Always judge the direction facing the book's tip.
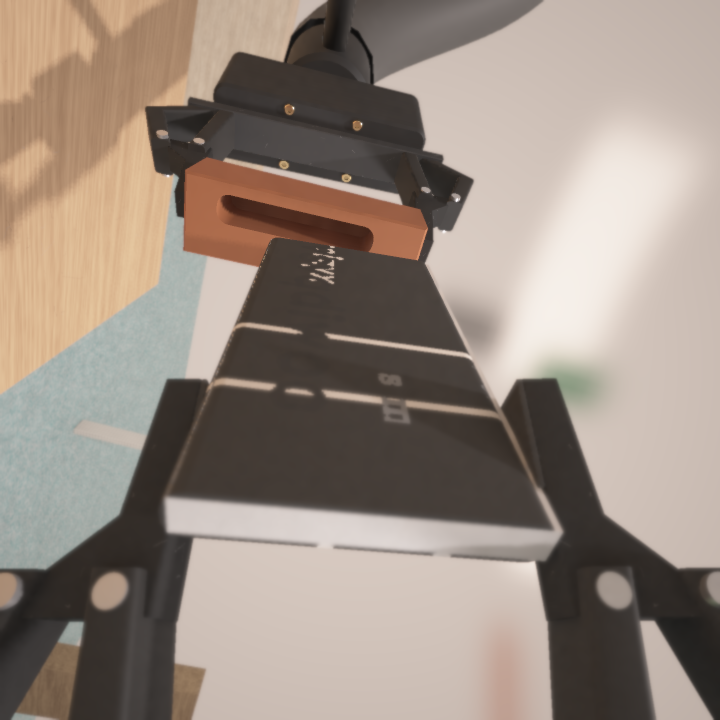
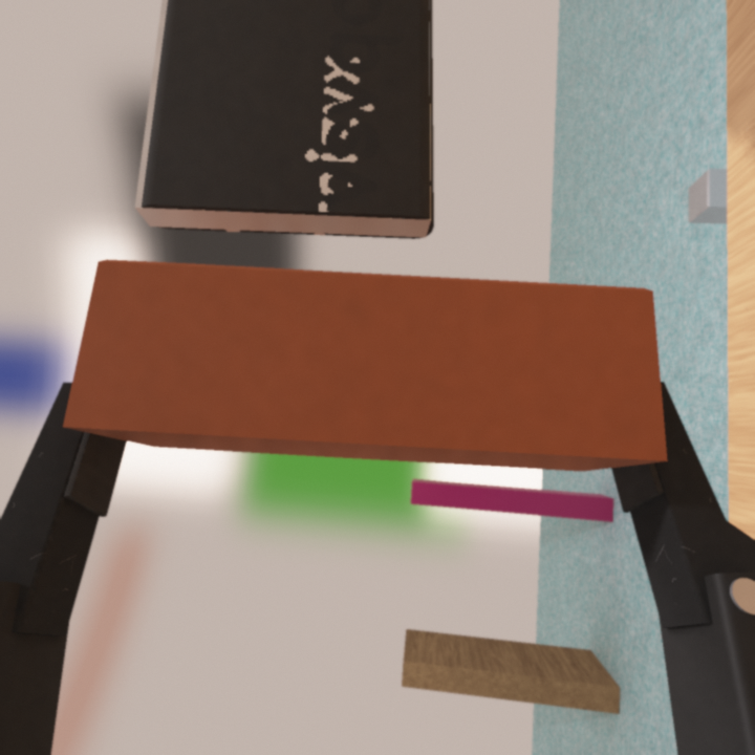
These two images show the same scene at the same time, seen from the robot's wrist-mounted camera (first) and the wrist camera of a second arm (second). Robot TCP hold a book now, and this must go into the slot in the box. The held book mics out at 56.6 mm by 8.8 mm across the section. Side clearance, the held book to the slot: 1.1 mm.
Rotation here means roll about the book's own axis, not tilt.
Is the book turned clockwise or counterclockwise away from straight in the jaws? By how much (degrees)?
Counterclockwise, 10°
